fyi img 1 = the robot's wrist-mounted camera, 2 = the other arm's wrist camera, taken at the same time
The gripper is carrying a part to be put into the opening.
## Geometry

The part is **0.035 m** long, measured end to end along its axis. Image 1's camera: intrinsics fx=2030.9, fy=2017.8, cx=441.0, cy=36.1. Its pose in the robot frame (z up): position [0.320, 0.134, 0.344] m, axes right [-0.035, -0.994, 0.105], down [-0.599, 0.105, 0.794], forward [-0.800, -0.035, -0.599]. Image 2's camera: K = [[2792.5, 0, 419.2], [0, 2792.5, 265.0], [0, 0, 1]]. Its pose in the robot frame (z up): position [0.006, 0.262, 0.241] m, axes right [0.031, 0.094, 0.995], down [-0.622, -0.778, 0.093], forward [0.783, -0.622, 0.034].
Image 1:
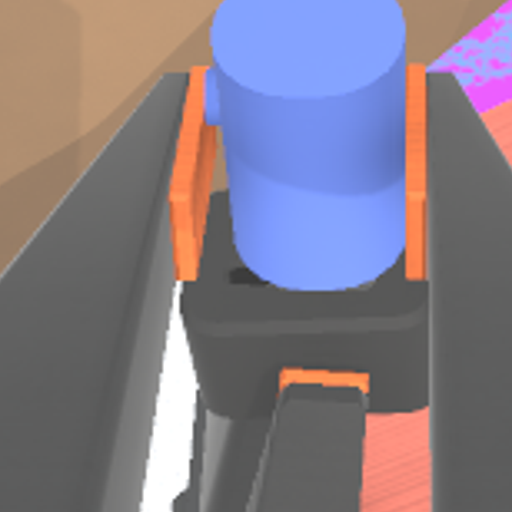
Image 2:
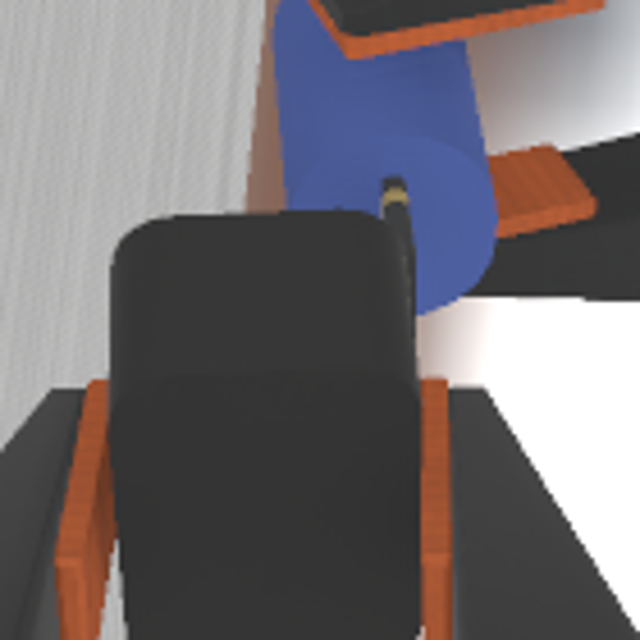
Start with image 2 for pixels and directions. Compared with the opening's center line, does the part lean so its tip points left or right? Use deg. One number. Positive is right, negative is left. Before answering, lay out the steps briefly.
Tip at [403, 304]
30 mm back along its center line: [371, 70]
If it were straight, that would be at [376, 54]
The difference has a component of 5.8 px left
At about 13.02 px/mm, that's 5.8 / 13.02 = 0.4 mm
Its tail end leans asin(0.4 / 30) = 1° that way, so its tip points right
Final answer: 1

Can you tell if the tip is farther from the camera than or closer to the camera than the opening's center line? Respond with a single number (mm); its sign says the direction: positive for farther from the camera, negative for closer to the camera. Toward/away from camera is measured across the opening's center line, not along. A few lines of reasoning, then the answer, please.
Image 2: tip at [403, 304], opening at [299, 318]
Image 1: tip at [324, 283], opening at [275, 272]
Let g be the gap along the axis, d the offset away from image 2's camera, and s the offset to the right in image 2
s ≈ 7.0 mm
In image 2 it looks 0.5 mm out along the axis: 0.64 g - 0.76 d + 0.02 s = 0.5
In image 1 it looks 4.4 mm across the axis (right is positive): 0.97 d - 0.24 s = 4.4
Solving: g = 8.0 mm, d = 6.3 mm
Final answer: 6.3

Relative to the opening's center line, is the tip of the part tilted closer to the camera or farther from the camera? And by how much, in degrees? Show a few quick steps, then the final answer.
Tip at [403, 304]
30 mm back along its center line: [371, 70]
If it were straight, that would be at [376, 54]
The difference has a component of 15.1 px farther from the camera
At about 10.69 px/mm, that's 15.1 / 10.69 = 1.4 mm
Its tail end leans asin(1.4 / 30) = 3° that way, so its tip points closer to the camera
Final answer: 3° closer
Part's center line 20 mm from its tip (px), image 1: [315, 146]
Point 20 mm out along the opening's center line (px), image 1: [252, 145]
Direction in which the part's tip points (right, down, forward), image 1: [0.00, 0.69, 0.72]
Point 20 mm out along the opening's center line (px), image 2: [287, 135]
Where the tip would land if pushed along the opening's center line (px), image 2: [412, 381]
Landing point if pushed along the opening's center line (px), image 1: [332, 331]
